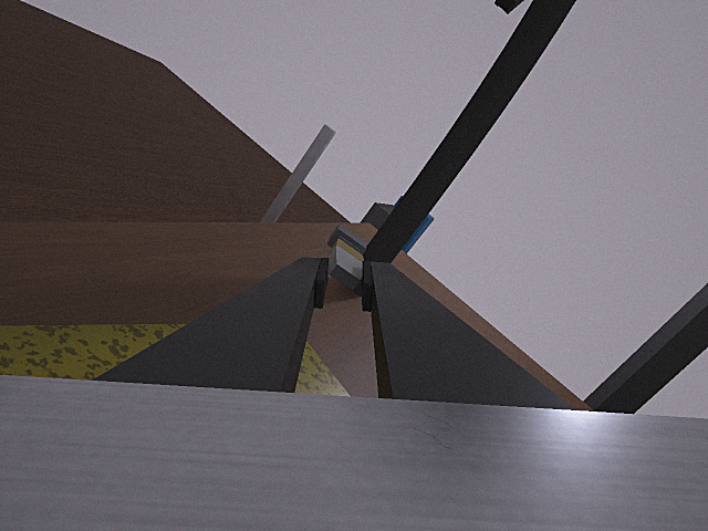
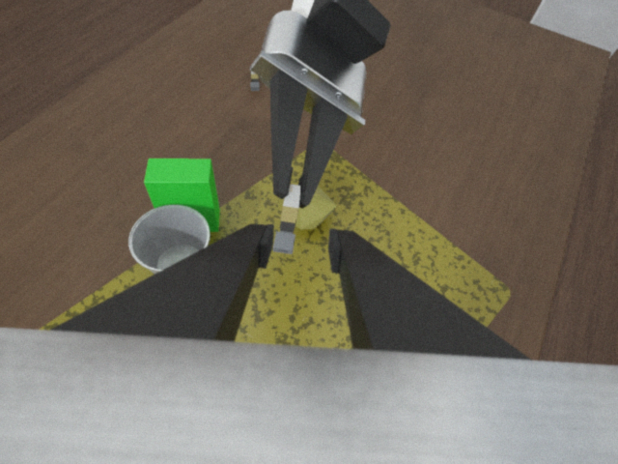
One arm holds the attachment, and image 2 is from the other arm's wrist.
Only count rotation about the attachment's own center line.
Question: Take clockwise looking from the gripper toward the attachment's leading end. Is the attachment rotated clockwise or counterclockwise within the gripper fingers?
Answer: Clockwise

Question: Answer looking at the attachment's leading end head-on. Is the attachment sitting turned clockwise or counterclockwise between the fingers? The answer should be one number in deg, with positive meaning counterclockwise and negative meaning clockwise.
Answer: 32

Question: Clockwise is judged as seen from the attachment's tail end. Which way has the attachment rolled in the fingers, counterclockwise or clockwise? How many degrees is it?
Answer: 32 deg clockwise

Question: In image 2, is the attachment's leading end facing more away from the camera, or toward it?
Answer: Toward

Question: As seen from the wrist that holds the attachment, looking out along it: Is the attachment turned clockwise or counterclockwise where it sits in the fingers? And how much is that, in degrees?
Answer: 32 deg clockwise

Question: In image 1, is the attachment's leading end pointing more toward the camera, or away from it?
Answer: Away
